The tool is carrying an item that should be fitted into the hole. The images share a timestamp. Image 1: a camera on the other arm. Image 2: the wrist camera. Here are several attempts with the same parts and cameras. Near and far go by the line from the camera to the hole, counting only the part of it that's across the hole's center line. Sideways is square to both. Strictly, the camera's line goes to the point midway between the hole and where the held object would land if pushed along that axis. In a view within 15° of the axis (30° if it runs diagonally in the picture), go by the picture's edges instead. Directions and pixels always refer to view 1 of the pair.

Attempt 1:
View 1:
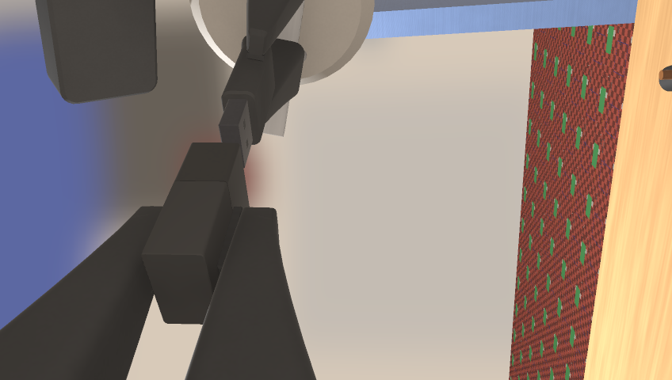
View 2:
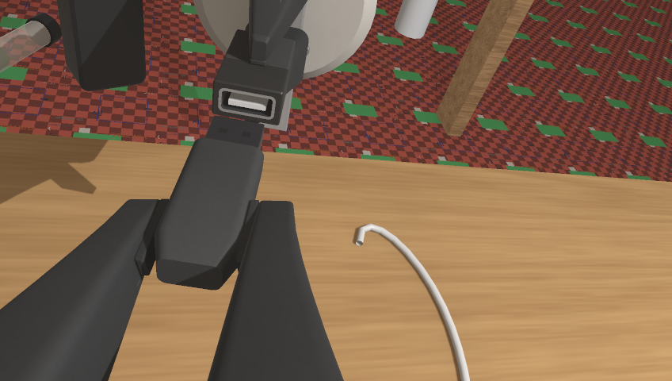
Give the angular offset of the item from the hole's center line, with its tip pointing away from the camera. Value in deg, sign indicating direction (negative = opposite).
0
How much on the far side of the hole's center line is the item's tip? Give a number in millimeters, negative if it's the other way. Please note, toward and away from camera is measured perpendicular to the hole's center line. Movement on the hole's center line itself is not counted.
-0.1
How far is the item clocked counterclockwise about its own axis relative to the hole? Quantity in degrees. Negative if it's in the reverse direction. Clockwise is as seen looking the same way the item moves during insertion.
0
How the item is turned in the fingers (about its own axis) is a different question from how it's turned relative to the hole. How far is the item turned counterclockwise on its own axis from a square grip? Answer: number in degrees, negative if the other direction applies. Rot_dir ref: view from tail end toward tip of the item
-12

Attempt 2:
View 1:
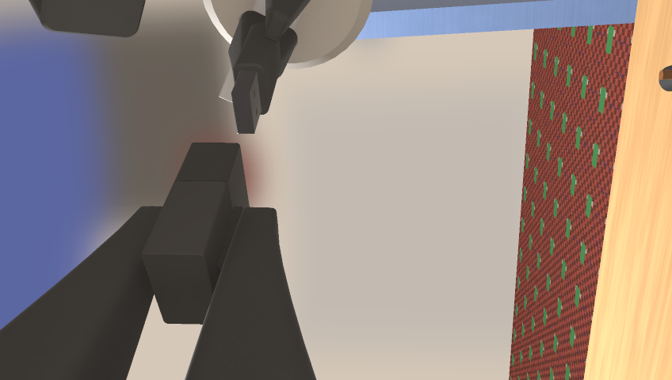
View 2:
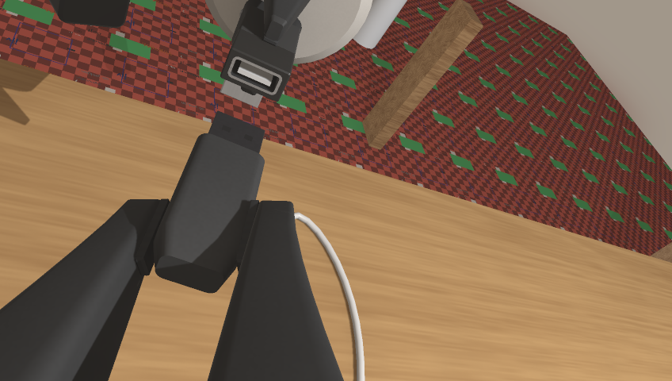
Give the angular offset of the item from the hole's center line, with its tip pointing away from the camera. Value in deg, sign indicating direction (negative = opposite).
0
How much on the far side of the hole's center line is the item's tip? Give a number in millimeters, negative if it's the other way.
+0.1
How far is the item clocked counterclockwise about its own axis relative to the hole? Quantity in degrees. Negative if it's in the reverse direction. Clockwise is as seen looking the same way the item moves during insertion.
0
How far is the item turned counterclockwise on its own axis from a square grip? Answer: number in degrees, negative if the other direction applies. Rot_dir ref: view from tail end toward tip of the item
-27
